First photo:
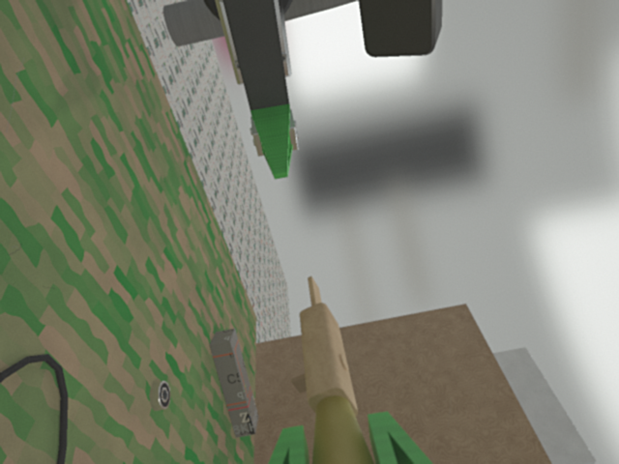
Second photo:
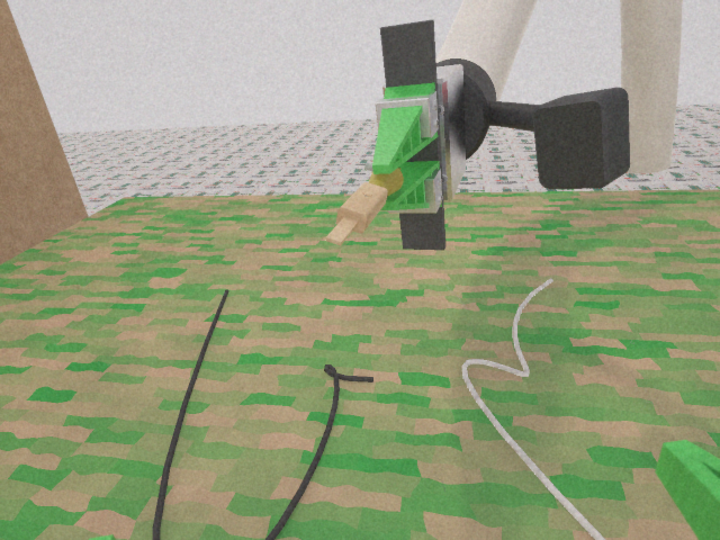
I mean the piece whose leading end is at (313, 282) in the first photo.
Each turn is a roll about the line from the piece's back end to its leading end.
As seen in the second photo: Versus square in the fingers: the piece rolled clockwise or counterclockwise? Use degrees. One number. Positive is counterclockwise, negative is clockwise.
-18.6
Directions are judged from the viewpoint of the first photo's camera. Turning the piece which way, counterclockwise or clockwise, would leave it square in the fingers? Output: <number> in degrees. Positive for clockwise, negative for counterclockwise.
18.6
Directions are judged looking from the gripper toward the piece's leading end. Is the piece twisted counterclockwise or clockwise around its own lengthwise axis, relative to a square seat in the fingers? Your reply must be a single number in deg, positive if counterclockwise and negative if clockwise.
18.6
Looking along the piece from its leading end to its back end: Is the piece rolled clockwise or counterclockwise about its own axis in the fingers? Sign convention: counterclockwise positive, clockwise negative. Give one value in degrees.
-18.6
